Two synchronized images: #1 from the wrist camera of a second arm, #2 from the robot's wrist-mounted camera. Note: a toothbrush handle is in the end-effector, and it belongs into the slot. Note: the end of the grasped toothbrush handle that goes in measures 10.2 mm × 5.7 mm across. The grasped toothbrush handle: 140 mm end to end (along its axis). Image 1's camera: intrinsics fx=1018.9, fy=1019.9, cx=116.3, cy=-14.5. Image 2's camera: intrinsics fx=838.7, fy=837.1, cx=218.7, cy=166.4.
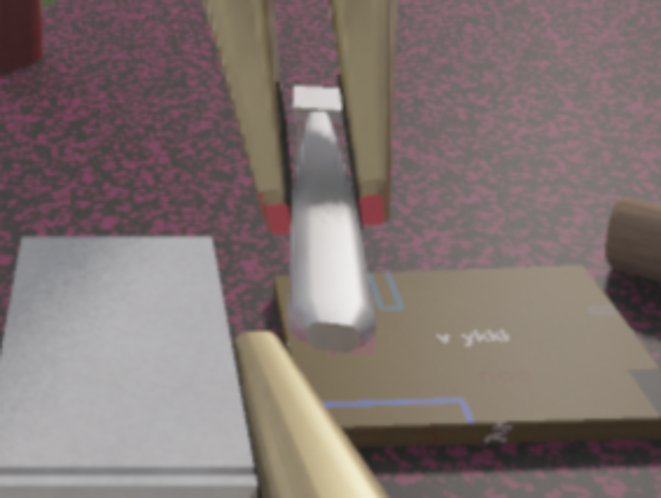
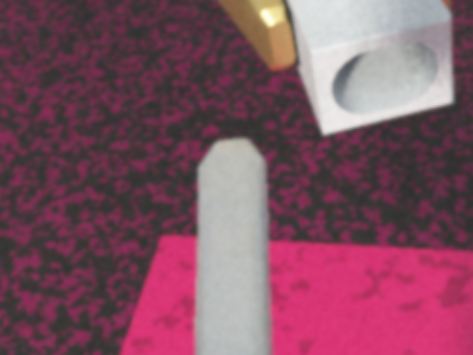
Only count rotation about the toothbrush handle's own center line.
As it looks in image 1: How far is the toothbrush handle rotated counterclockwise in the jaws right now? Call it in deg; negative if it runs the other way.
-11
